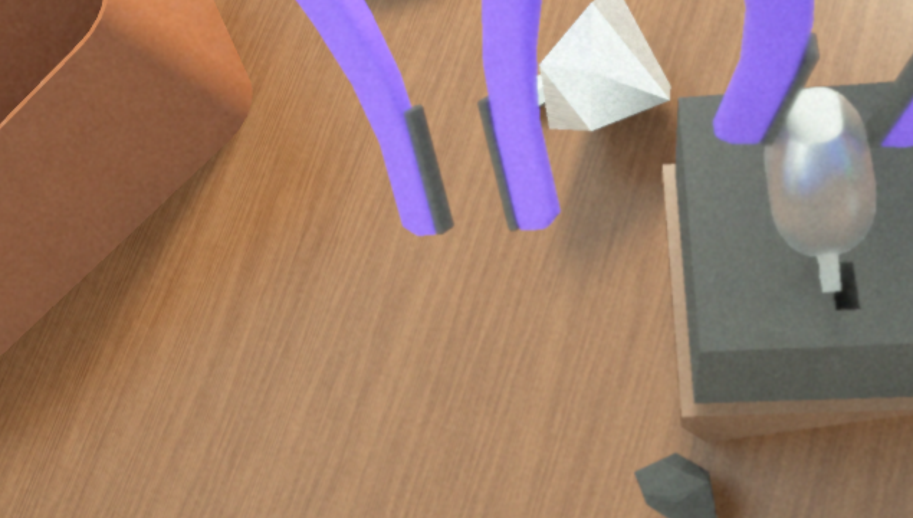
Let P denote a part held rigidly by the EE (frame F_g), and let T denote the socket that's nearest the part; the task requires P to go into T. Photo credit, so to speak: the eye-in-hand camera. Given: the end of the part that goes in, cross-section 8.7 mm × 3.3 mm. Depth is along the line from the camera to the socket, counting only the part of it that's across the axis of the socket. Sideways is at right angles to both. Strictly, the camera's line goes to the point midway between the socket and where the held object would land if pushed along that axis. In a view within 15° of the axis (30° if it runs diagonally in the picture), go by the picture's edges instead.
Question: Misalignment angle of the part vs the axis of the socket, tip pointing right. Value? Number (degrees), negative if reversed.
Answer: 9

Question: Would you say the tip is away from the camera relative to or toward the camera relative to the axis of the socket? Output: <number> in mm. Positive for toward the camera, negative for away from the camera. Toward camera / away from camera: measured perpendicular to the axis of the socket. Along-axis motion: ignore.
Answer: -0.5

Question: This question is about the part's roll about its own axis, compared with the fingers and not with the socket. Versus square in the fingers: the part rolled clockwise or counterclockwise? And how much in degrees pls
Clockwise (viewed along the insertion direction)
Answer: 0°
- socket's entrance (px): (844,285)
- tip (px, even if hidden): (828,271)
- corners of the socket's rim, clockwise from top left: (828,262), (852,261), (860,309), (835,310)
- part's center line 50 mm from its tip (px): (815,142)
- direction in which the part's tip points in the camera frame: [0.34, 0.41, 0.85]
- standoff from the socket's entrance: 2.7 mm
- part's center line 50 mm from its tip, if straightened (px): (878,135)
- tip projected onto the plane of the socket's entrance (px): (826,276)
